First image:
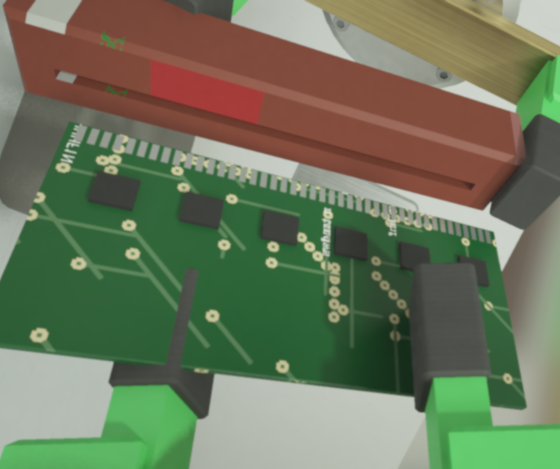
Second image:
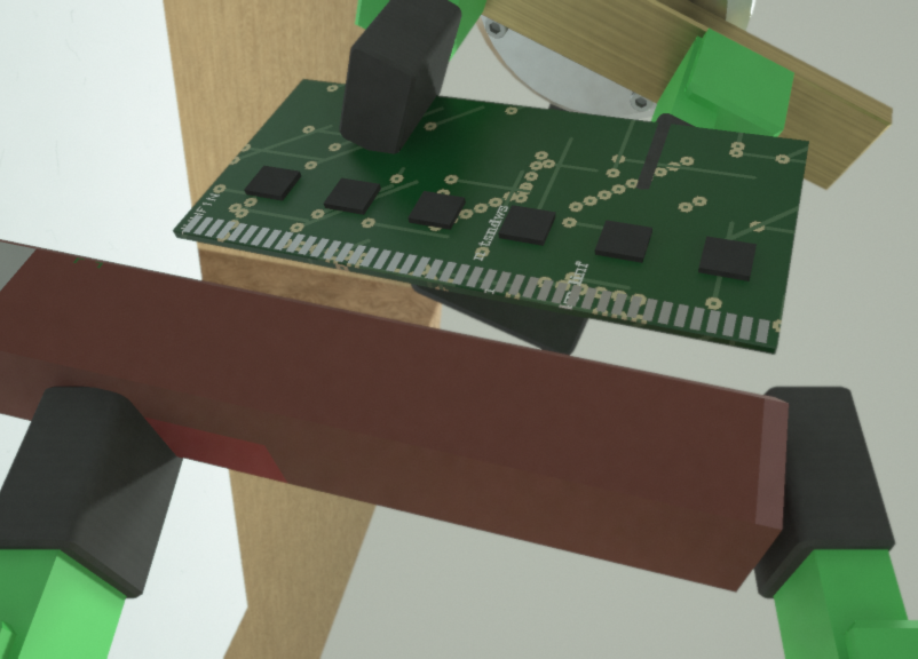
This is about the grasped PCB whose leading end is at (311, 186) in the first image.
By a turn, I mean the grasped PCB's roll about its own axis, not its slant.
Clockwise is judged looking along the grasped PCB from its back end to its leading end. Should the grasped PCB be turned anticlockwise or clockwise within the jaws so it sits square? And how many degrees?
anticlockwise, 24°
